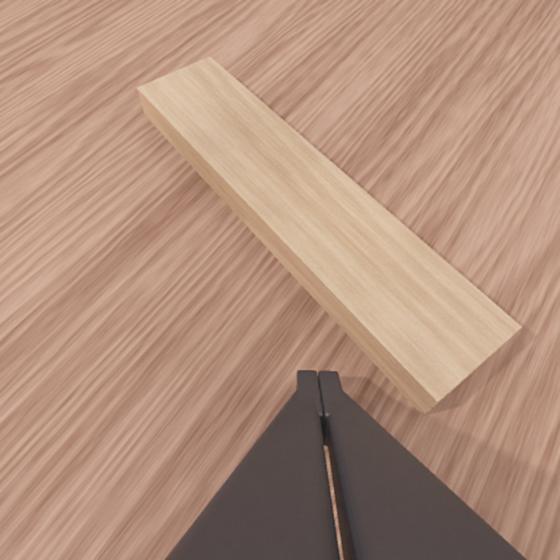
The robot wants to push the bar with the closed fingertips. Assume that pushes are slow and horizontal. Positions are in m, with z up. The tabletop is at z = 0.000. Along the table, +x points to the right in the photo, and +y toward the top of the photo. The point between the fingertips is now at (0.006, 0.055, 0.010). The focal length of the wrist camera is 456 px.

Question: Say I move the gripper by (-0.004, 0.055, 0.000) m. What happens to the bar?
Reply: It slides, and turns counterclockwise by about 10° (seen from above).
